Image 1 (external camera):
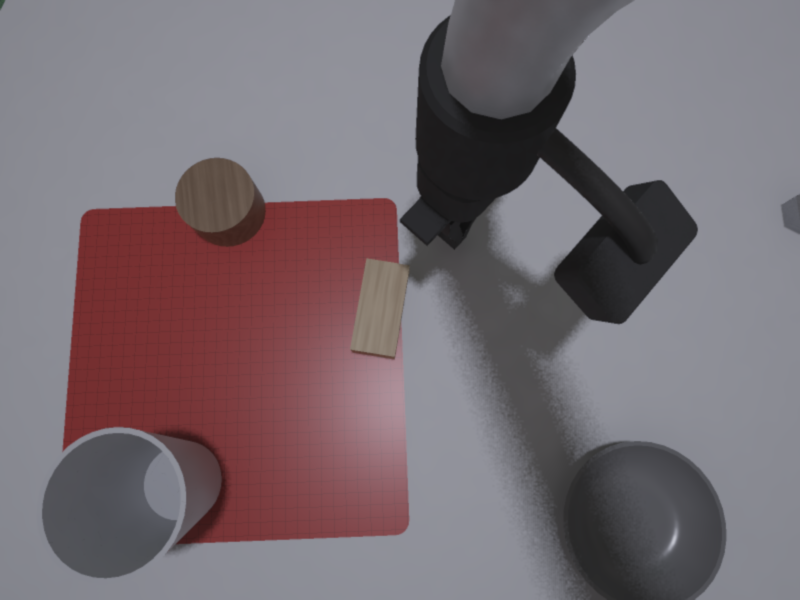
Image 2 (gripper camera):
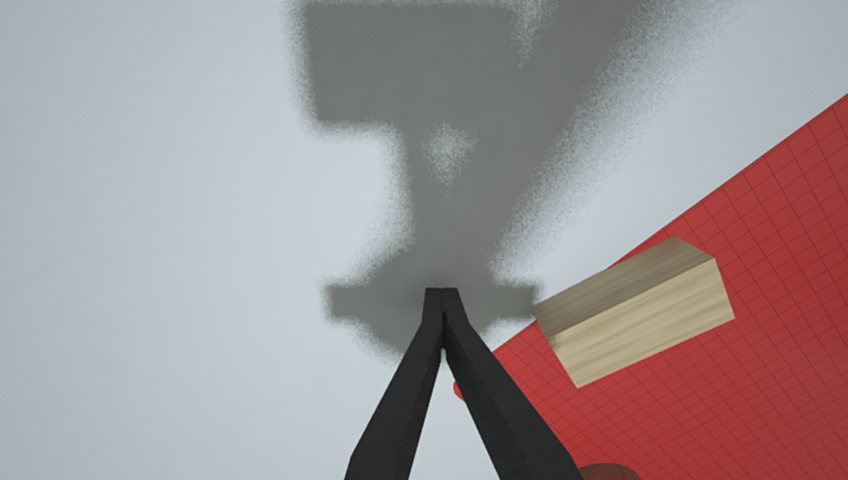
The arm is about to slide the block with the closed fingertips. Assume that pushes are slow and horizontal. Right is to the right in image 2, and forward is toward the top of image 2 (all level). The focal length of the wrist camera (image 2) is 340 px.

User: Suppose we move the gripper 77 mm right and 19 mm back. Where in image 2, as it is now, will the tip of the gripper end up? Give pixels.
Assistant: (599, 338)

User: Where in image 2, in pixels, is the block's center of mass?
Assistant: (624, 313)

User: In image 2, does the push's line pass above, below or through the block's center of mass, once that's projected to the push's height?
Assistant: Below it

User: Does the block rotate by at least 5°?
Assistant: Yes.
